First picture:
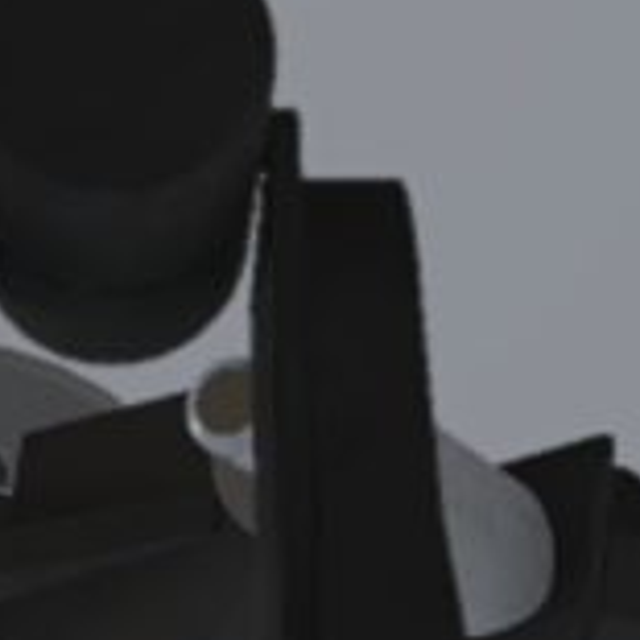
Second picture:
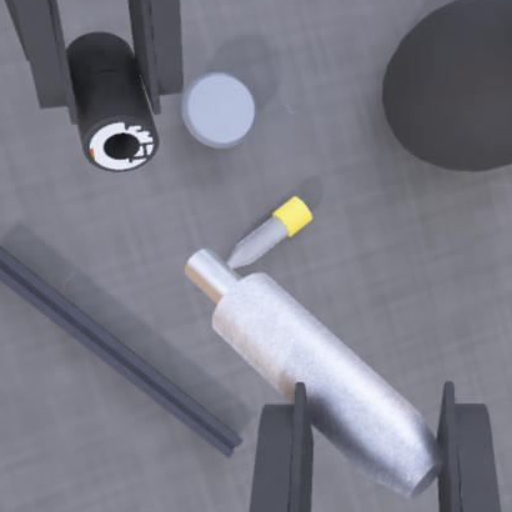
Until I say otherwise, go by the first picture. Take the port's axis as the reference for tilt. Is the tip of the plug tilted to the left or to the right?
The tip is tilted to the left.
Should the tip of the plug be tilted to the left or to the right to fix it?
The tip should be tilted to the right.
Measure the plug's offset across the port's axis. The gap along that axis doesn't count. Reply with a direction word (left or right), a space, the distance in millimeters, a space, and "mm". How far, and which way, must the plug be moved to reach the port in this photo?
left 6 mm
